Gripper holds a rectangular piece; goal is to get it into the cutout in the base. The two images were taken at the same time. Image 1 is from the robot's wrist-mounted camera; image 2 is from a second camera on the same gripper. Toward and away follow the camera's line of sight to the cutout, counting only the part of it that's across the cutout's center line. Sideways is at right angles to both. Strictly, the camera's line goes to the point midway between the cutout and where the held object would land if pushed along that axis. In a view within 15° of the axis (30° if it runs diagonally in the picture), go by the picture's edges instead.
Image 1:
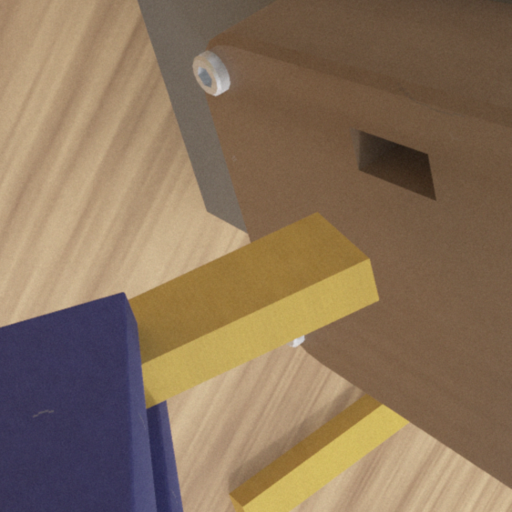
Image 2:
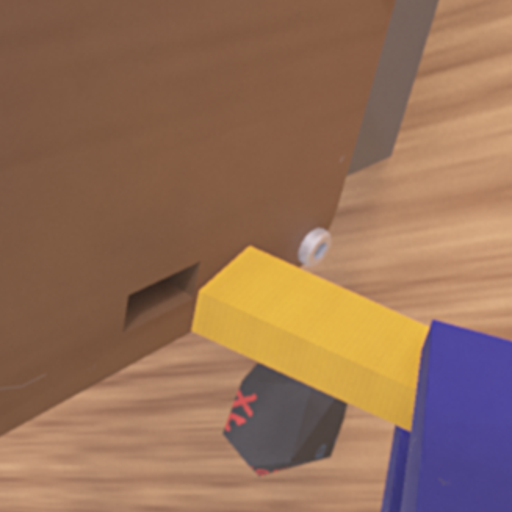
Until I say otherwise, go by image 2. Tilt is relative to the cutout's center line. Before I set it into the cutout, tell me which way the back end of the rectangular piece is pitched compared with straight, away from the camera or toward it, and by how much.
Away from the camera by 10°
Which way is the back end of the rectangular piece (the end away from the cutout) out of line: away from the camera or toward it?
Away from the camera
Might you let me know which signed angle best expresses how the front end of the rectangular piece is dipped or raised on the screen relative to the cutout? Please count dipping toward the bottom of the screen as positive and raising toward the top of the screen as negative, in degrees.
+9°
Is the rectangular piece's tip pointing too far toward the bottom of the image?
Yes
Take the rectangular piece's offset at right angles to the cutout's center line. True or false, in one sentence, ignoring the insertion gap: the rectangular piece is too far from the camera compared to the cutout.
False, it is not too far from the camera.
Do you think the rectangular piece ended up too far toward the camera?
Yes
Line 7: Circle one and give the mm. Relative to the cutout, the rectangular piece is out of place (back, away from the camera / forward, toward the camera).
Forward, toward the camera, 4.9 mm
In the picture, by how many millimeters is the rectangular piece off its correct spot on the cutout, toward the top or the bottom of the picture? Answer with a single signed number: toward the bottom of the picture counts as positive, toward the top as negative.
-4.5 mm
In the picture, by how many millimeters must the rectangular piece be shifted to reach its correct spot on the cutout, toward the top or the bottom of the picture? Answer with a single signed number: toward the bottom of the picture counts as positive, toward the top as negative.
+4.5 mm
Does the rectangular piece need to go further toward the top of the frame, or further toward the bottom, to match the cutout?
Further toward the bottom
